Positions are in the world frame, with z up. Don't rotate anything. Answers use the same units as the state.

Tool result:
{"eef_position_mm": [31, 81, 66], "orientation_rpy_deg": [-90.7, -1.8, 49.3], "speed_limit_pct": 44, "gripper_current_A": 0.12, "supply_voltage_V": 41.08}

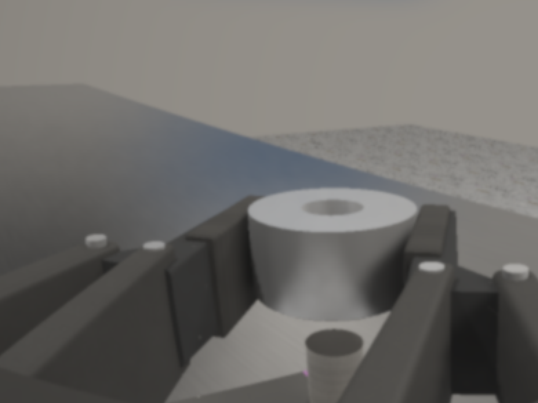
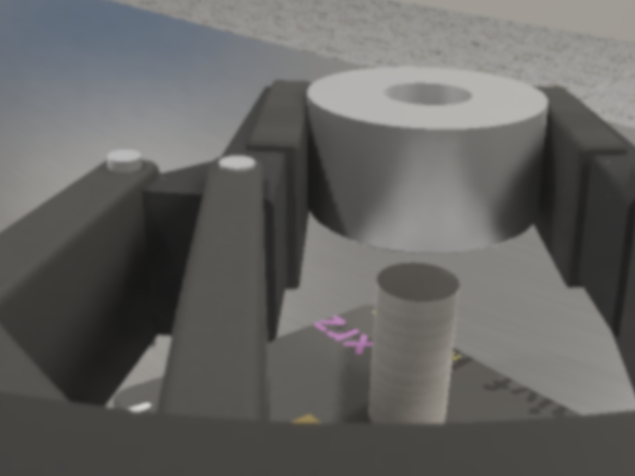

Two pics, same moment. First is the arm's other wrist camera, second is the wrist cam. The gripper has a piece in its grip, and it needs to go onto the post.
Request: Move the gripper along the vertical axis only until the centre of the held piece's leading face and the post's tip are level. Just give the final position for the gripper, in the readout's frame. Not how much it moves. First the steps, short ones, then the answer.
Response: Now at [31, 81, 66]
Move by [0, 0, -14]
x: 31 + 0 = 31
y: 81 + 0 = 81
z: 66 - 14 = 52
Answer: [31, 81, 52]
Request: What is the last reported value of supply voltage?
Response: 41.08 V
